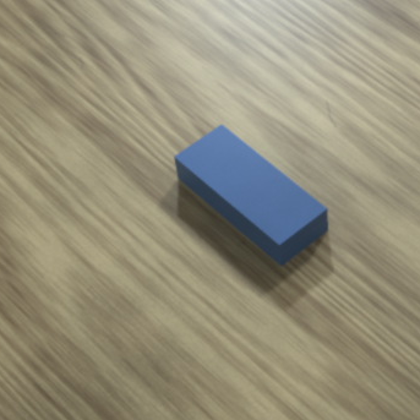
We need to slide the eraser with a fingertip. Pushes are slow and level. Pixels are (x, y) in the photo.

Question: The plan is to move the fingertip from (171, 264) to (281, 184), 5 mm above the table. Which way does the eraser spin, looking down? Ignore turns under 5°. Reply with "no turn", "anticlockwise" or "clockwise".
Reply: anticlockwise
